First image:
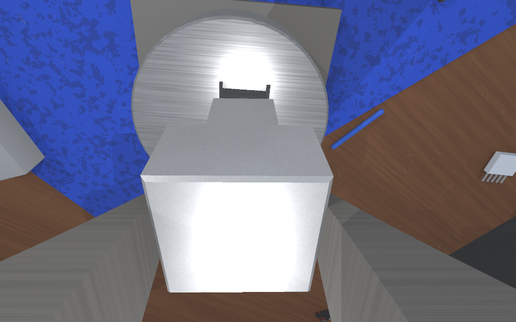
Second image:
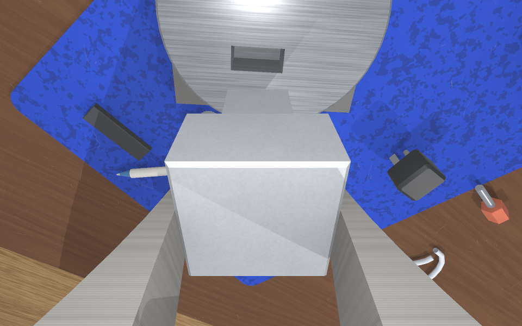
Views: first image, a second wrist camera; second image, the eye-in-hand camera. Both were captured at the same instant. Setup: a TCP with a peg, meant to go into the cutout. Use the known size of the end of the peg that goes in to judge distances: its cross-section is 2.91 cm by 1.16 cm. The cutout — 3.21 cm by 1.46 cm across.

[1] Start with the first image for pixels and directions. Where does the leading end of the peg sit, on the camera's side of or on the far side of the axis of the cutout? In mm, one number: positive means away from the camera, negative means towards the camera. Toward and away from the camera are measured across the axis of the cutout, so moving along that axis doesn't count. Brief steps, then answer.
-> The first image: tip at x=243, y=108, cutout at x=244, y=94
The second image: tip at x=257, y=99, cutout at x=257, y=59
Let g be the gap along the axis, d the offset away from the first image's camera, and s the offset to the right in the first image
s ≈ -0.4 mm
In the first image it looks 7.1 mm out along the axis: 0.34 g + 0.94 d = 7.1
In the second image it looks 18.9 mm out along the axis: 0.26 g - 0.97 d - 0.03 s = 18.9
Solving: g = 42.9 mm, d = -8.0 mm
Final answer: -8.0

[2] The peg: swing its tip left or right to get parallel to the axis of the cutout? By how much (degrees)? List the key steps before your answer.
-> Tip at x=243, y=108
50 mm back along its center line: x=241, y=164
If it were straight, that would be at x=241, y=164
The difference has a component of 0.0 px right
At about 2.84 px/mm, that's 0.0 / 2.84 = 0.0 mm
Its tail end leans asin(0.0 / 50) = 0° that way
Final answer: 0 degrees

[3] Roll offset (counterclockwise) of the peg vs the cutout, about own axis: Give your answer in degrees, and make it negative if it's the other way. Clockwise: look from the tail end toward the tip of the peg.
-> 3
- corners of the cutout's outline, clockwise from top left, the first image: x=219, y=81, x=270, y=84, x=268, y=106, x=219, y=103
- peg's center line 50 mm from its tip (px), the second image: x=257, y=153
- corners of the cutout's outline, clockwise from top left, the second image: x=231, y=45, x=285, y=48, x=282, y=73, x=230, y=70
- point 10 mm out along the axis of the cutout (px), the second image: x=257, y=64
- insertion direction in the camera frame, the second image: [0.00, -0.56, 0.83]
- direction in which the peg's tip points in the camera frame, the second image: [0.00, -0.56, 0.83]
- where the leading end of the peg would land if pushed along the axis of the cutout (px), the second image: x=257, y=73
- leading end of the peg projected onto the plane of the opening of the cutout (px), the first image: x=244, y=81

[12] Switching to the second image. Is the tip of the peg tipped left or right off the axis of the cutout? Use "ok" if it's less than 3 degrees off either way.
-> ok
